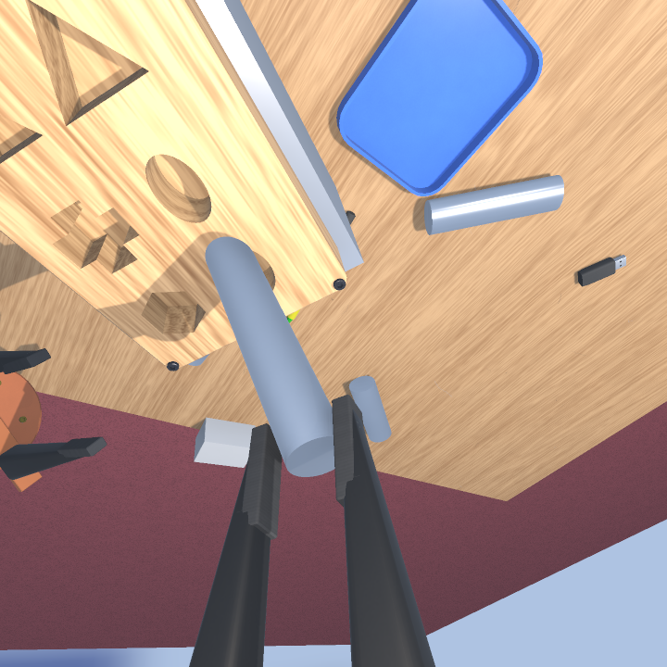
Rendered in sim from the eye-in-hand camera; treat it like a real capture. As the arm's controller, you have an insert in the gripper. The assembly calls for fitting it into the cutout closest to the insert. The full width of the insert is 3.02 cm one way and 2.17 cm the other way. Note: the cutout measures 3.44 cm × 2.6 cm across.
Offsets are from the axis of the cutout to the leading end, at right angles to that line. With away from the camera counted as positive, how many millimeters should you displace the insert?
13.0 mm
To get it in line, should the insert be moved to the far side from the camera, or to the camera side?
To the far side from the camera, 13.0 mm.
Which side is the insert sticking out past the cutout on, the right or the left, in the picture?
left
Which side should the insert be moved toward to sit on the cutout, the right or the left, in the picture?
right
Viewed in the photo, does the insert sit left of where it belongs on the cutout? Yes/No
Yes
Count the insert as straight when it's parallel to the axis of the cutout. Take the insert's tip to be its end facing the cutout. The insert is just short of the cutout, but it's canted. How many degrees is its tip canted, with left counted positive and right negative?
+16°
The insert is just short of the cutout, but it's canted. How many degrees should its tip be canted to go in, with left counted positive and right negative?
-16°
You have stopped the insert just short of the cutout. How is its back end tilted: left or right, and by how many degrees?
Right, 16°
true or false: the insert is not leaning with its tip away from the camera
true
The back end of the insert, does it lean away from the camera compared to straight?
Yes
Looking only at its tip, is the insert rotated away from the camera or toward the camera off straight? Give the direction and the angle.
Toward the camera, 4°
